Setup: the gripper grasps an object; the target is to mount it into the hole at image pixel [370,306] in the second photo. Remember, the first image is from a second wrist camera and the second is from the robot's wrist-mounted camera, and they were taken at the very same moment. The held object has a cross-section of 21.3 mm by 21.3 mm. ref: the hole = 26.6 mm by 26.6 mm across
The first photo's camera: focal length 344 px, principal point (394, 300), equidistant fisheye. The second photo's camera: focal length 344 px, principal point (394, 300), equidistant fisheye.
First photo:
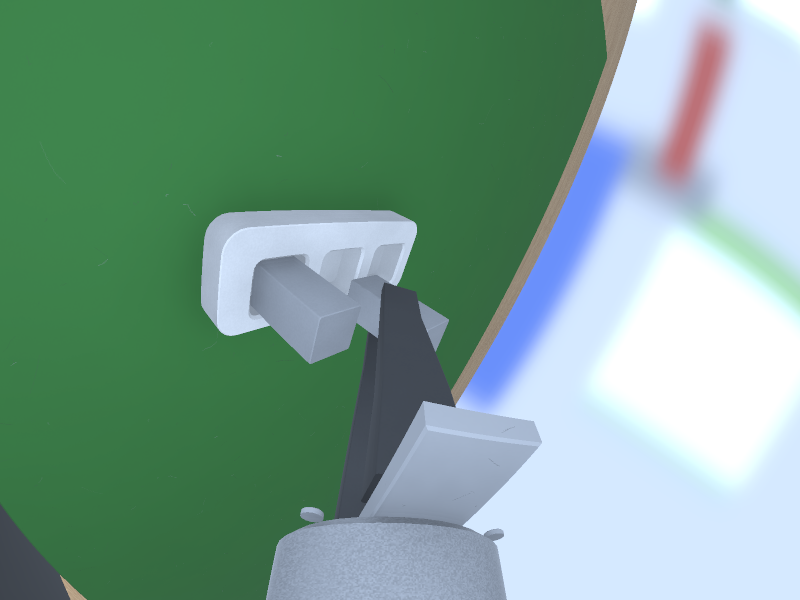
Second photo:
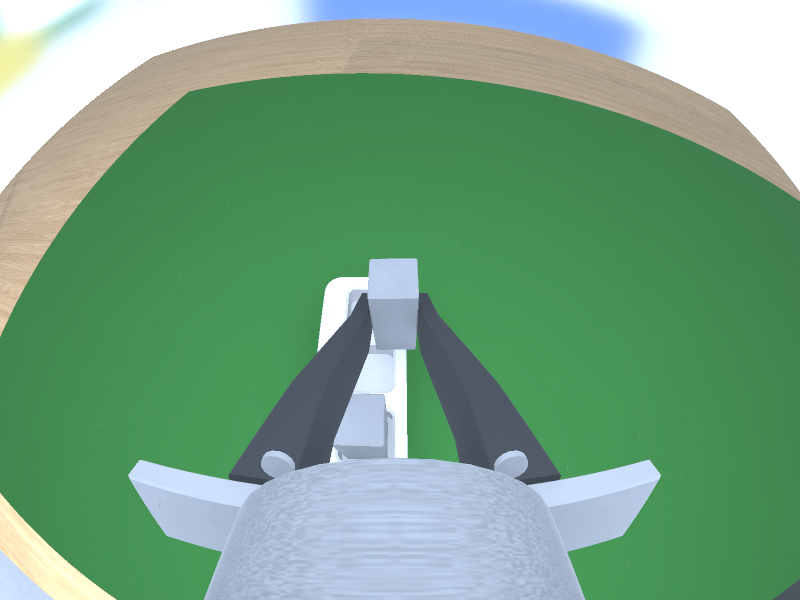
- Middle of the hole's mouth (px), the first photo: (385, 266)
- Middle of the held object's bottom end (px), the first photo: (360, 293)
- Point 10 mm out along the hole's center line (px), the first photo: (398, 274)
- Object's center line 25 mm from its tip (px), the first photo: (392, 315)
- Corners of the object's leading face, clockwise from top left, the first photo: (351, 279), (377, 274), (367, 305), (342, 313)
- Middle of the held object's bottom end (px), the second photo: (395, 332)
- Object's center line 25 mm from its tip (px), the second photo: (394, 309)
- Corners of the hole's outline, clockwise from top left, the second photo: (349, 288), (393, 288), (393, 327), (345, 327)
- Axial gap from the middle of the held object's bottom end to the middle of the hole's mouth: 0.4 mm
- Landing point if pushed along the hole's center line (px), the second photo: (395, 332)
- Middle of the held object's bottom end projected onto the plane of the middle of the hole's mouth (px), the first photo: (359, 293)
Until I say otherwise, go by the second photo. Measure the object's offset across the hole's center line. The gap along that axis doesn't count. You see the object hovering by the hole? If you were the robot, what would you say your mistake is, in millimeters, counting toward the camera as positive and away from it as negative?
+17.9 mm
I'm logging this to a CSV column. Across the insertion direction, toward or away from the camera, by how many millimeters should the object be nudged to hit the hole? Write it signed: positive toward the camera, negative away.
-17.9
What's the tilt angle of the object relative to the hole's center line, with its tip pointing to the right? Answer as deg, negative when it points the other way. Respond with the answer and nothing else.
1
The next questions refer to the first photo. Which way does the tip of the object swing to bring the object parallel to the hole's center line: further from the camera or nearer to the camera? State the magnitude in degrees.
1° nearer
